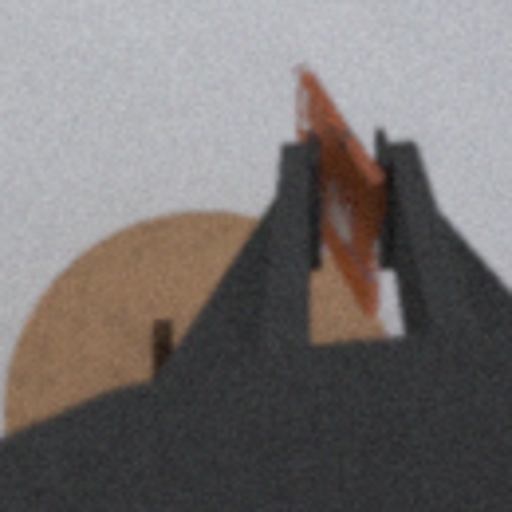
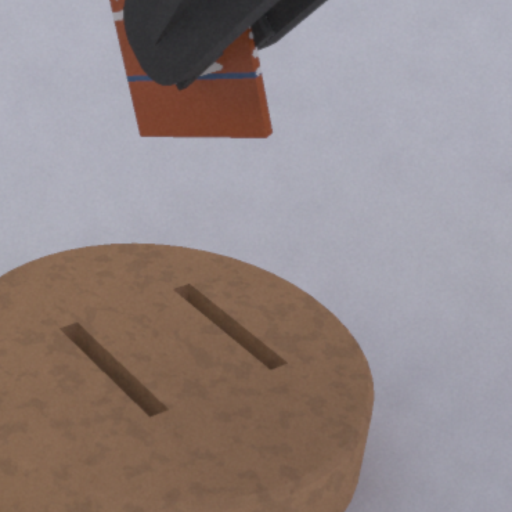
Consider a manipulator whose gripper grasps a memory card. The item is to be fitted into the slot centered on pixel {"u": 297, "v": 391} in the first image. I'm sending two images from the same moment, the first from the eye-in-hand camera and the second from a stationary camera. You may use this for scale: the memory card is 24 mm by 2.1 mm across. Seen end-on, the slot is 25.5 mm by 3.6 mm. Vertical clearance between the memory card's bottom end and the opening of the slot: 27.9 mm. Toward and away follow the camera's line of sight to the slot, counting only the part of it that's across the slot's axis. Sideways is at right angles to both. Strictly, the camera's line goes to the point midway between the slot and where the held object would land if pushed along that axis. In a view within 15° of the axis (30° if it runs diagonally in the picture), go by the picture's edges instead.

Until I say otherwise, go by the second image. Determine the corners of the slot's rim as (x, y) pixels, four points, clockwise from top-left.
[172, 289], [189, 283], [288, 363], [270, 370]
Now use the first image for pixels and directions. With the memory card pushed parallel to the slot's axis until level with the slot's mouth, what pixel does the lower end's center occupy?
[312, 308]
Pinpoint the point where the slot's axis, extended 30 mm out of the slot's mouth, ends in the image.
[322, 344]
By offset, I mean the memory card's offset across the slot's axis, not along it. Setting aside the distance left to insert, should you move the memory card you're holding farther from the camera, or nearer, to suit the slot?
Nearer
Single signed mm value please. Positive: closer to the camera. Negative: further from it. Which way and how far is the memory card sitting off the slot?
-14.3
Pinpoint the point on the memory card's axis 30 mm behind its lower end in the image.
[338, 129]
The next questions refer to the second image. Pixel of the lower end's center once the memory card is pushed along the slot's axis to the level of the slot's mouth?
[190, 276]
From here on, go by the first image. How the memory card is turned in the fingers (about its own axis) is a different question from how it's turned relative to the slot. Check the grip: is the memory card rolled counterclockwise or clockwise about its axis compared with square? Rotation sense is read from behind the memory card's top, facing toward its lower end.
Counterclockwise
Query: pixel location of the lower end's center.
[337, 256]
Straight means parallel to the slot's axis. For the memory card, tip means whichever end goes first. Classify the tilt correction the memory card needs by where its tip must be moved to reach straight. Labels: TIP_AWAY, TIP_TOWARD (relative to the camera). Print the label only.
TIP_AWAY
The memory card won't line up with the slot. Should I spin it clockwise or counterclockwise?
Spin it 22° clockwise.
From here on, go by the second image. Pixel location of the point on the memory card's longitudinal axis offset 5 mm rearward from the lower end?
[198, 107]
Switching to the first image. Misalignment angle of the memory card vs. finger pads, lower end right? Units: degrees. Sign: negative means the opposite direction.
0
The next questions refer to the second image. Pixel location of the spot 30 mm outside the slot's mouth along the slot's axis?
[247, 166]
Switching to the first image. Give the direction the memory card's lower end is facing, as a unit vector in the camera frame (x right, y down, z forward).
[0.02, 0.68, 0.73]
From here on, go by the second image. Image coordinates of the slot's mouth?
[228, 324]
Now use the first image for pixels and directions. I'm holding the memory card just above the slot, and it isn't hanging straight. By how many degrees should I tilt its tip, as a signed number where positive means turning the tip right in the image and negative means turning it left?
-14°
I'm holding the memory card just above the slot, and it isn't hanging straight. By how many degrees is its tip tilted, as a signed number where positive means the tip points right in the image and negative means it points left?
14°
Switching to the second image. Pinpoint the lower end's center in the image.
[204, 135]
